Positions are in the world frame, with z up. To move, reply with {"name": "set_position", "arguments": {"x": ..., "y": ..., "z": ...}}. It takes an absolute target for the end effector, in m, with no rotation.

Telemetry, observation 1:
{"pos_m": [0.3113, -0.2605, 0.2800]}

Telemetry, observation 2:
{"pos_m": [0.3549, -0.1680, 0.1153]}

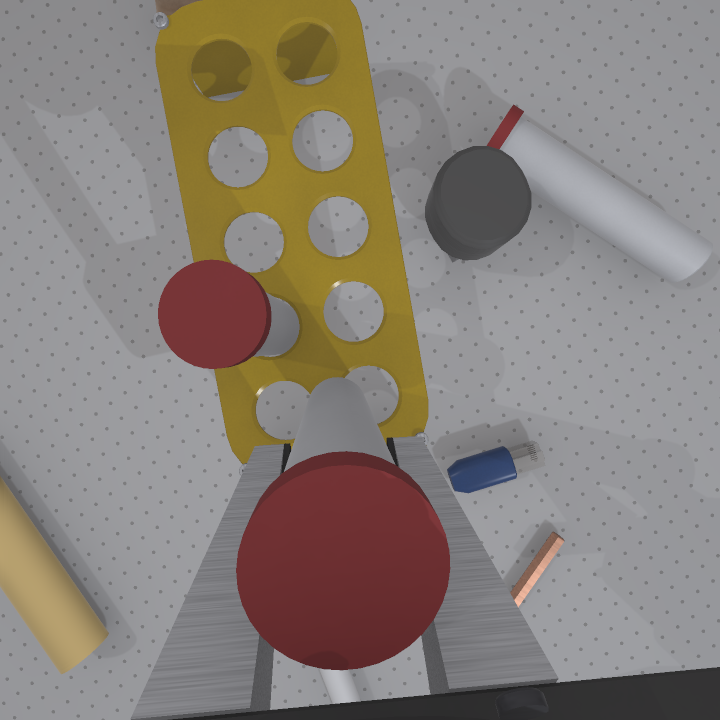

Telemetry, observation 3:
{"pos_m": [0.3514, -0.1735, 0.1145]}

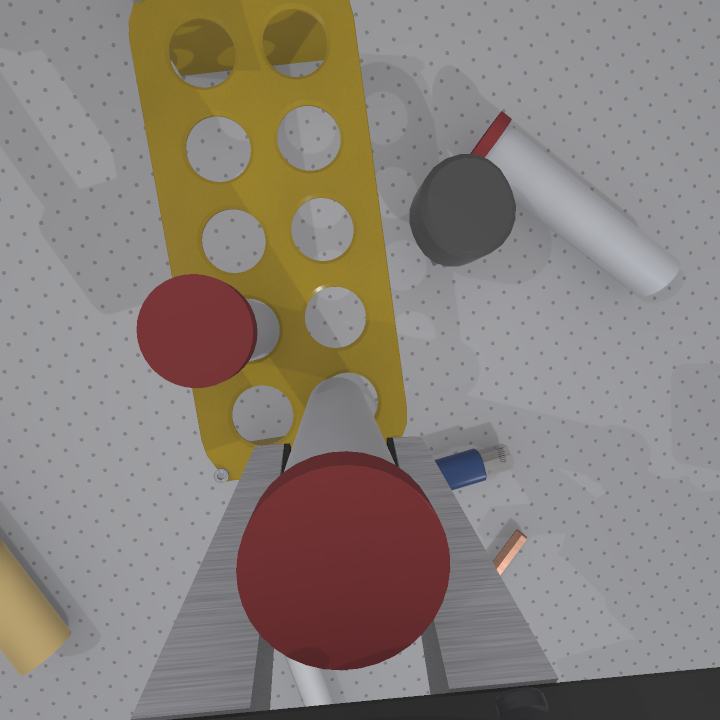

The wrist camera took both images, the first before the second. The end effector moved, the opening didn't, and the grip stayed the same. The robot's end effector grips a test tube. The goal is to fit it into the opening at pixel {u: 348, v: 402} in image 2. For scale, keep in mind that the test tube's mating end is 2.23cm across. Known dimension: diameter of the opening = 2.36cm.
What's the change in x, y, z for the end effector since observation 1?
[0.0401, 0.0870, -0.1655]
